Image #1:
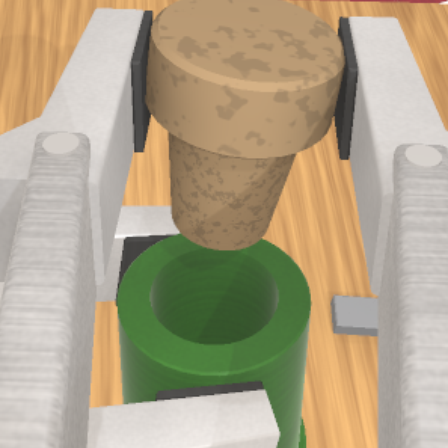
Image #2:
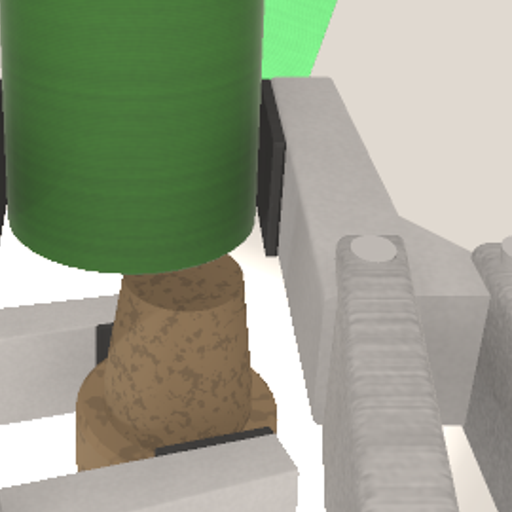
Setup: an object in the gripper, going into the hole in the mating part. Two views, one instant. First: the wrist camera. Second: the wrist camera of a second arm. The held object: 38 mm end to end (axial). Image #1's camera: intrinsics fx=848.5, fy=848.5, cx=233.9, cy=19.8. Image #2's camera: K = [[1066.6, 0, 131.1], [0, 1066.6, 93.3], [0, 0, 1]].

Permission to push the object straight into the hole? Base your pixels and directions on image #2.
No. Tilt the object's back end 6° towards the camera, pivoting on its tip. Shift the object 7.6 mm left and 3.0 mm towards the camera. Then guide it straight in.

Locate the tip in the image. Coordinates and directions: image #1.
[220, 215]

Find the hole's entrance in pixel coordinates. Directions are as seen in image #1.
[214, 293]

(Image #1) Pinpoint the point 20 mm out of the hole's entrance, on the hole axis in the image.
[215, 206]

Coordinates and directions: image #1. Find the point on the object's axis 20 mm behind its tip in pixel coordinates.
[235, 125]

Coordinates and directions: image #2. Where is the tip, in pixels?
[183, 274]

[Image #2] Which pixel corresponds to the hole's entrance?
[131, 215]

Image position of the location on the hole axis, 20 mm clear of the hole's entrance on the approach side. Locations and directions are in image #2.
[131, 337]

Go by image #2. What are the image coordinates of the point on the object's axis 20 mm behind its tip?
[178, 380]

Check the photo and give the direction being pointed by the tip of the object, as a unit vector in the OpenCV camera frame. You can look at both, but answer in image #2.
[0.02, -0.90, -0.44]

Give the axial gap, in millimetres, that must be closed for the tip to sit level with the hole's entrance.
11.0 mm

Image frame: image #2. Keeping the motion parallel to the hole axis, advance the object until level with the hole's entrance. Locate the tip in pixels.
[184, 206]

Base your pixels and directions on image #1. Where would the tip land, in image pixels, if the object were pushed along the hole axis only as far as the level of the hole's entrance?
[219, 261]
